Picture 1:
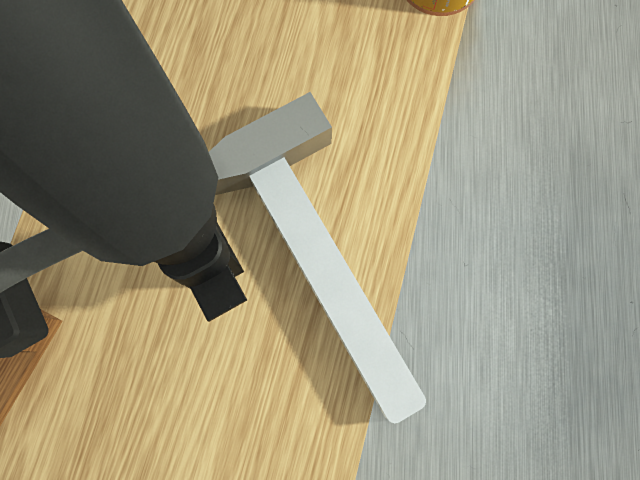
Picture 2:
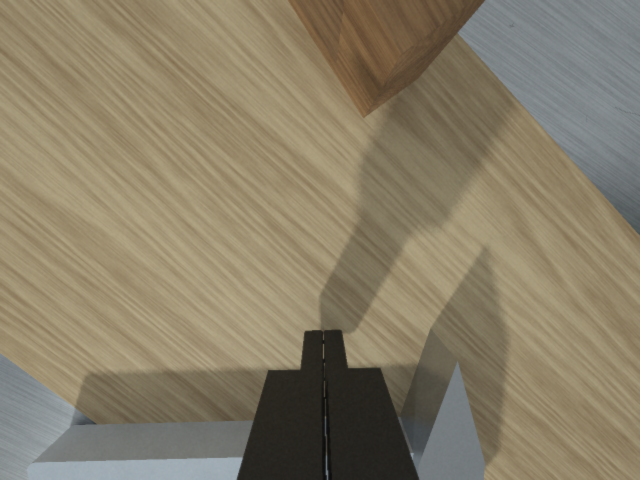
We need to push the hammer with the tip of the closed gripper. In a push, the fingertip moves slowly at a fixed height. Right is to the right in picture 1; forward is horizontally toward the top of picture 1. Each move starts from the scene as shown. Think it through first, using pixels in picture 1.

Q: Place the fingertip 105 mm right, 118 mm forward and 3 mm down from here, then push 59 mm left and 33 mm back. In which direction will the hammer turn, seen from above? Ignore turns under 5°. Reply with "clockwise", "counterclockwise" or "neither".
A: Center of mass: (269, 162)
Path: (366, 111) to (287, 153)
Looking along the push, its line passes 3 mm right of the center of mass.
That leaves almost no lever to turn it.
Answer: neither

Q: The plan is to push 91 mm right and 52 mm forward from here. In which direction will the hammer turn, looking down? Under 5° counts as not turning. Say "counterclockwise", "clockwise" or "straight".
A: Center of mass: (269, 162)
Path: (219, 266) to (349, 194)
Looking along the push, its line passes 48 mm right of the center of mass.
Pushing on the right turns it counterclockwise.
Answer: counterclockwise
